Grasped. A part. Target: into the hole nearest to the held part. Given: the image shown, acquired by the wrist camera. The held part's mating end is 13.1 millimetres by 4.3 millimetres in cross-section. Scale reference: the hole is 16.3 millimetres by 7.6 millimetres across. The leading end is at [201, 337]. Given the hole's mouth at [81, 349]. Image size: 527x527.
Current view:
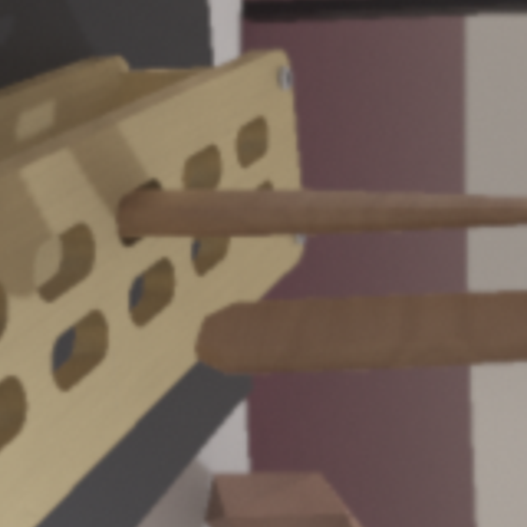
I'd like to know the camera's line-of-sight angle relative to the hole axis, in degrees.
60.2°
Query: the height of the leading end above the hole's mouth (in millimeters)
17.0 mm
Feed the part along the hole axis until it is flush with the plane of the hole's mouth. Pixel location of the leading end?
[86, 333]
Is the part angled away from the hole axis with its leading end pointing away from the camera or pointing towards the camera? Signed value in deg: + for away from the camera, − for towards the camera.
-9.1
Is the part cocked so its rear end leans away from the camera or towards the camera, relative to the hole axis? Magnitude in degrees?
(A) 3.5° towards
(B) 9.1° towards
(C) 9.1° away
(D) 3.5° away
C
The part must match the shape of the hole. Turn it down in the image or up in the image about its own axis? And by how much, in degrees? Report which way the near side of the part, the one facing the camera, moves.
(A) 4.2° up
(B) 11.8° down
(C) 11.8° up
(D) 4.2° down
C
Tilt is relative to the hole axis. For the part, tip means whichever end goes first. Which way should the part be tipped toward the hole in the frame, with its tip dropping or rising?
rising
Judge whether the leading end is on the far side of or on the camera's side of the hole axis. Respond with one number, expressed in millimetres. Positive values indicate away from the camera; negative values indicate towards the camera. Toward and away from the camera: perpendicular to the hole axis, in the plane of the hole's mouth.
1.4
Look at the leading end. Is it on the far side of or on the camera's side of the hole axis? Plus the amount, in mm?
Far side, 1.4 mm
